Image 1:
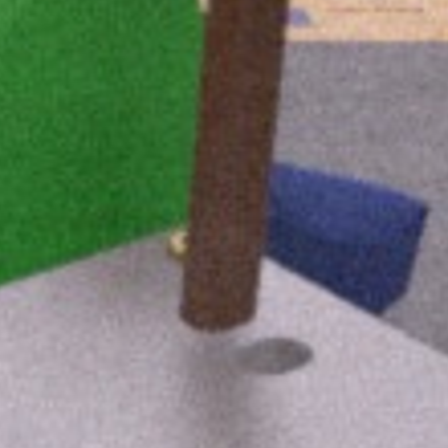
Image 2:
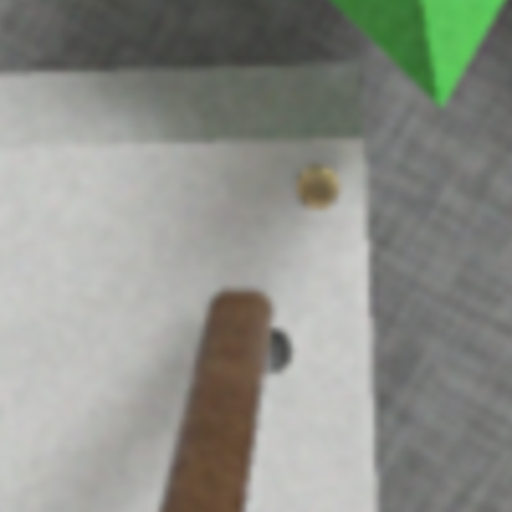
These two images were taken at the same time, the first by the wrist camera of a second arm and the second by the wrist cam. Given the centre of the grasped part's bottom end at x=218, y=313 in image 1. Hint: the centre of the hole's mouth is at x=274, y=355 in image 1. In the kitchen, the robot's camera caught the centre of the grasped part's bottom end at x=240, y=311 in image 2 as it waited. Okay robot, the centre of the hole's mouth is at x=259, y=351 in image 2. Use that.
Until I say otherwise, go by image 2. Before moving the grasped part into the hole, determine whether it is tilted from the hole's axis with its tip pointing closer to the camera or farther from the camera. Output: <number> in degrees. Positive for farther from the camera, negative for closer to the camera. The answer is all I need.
-3
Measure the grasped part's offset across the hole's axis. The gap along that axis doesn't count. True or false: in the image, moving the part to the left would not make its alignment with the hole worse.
False
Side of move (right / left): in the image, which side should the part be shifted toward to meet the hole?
Right
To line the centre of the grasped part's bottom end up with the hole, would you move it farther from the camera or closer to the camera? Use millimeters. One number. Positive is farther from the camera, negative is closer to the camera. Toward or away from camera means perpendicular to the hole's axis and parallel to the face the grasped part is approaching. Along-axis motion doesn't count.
+5.5
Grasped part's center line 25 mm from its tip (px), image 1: x=241, y=68
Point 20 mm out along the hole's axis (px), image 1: x=293, y=157
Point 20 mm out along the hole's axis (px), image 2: x=250, y=436
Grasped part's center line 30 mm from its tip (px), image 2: x=212, y=457
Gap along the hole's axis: 2.4 mm
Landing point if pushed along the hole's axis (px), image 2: x=241, y=303
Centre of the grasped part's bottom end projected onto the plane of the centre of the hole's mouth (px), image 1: x=216, y=336
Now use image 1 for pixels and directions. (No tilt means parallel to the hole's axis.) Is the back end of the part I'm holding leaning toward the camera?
Yes.
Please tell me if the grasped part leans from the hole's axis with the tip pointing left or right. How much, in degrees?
Left, 1°
